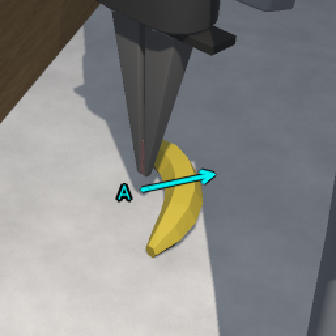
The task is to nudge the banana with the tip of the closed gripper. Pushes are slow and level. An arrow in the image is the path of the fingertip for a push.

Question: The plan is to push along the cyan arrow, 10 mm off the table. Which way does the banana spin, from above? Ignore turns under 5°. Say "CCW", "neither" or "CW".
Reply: CW
